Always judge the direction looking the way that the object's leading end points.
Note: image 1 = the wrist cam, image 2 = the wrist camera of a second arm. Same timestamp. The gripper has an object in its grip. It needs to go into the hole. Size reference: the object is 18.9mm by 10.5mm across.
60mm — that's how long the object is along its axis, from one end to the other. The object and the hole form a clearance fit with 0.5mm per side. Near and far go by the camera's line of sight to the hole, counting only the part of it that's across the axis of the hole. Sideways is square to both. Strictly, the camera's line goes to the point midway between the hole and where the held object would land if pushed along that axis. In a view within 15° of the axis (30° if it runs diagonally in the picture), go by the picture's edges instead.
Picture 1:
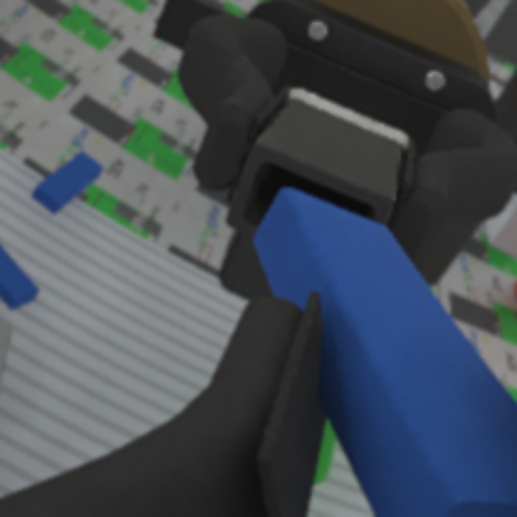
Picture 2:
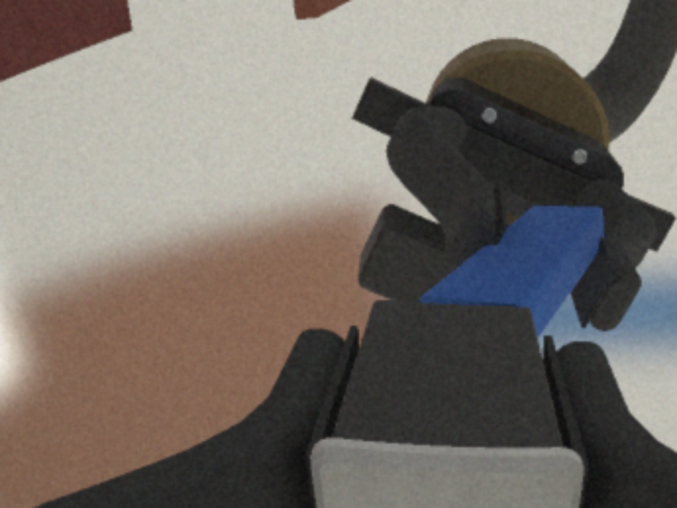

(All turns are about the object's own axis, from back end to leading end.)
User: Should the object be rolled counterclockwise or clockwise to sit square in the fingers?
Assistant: counterclockwise
